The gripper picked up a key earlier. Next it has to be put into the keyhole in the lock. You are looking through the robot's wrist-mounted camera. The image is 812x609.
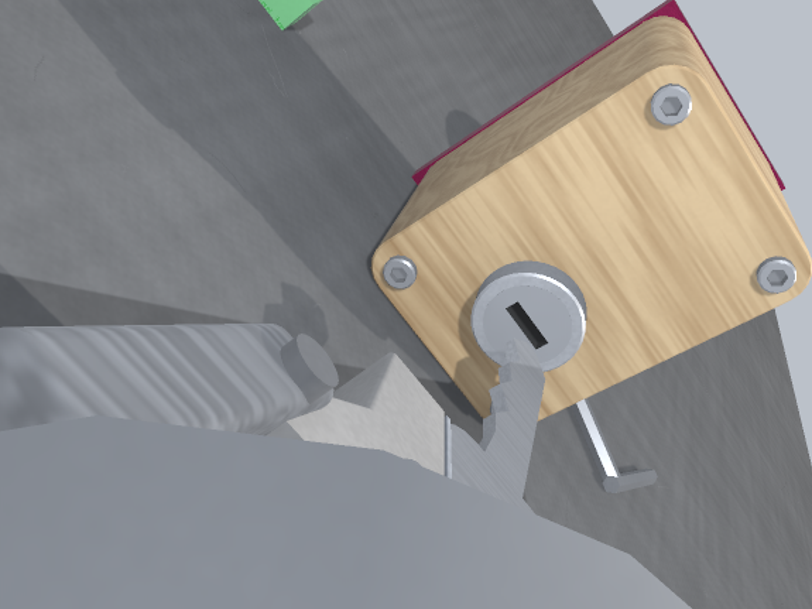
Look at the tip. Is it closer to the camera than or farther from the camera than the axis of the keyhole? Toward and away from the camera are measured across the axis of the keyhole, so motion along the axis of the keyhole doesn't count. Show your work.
Tip at x=526, y=351, keyhole at x=527, y=325
Gap along the axis ≈ 6.6 mm
Pushed straight in, it lands at x=530, y=330
Its miss has a component of 4.0 px farther from the camera
Scale that way ≈ 5.42 px/mm
Offset = 4.0 / 5.42 = 0.7 mm
Final answer: Farther
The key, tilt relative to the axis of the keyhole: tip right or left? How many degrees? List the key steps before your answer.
Tip at x=526, y=351
30 mm back along its center line: x=496, y=473
If it were straight, that would be at x=499, y=474
The difference has a component of 3.4 px left
At about 8.18 px/mm, that's 3.4 / 8.18 = 0.4 mm
Its rear end leans asin(0.4 / 30) = 1° that way, so its tip points right
Final answer: Right, 1°
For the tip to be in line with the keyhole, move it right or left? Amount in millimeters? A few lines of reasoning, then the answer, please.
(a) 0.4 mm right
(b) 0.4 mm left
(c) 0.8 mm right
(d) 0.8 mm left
Tip at x=526, y=351, keyhole at x=527, y=325
Gap along the axis ≈ 6.6 mm
Pushed straight in, it lands at x=530, y=330
Its miss has a component of 4.7 px right
Scale that way ≈ 6.26 px/mm
Offset = 4.7 / 6.26 = 0.8 mm
Final answer: d
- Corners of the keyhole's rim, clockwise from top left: x=505, y=308, x=517, y=301, x=548, y=343, x=536, y=349
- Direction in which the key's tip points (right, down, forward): [0.21, -0.45, 0.87]
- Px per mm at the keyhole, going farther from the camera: 5.4
